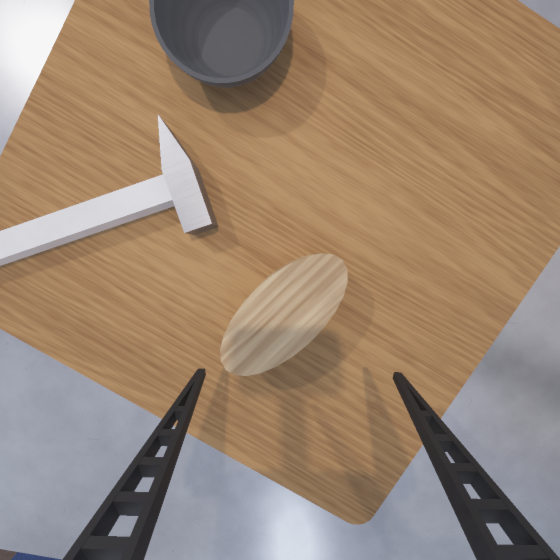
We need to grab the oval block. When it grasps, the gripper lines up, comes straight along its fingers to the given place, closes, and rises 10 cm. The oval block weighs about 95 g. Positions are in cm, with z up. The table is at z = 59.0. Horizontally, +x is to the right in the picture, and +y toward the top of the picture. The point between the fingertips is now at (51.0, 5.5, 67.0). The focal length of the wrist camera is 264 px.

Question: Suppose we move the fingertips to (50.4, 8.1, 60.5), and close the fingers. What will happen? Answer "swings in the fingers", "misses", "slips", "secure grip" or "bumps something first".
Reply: secure grip
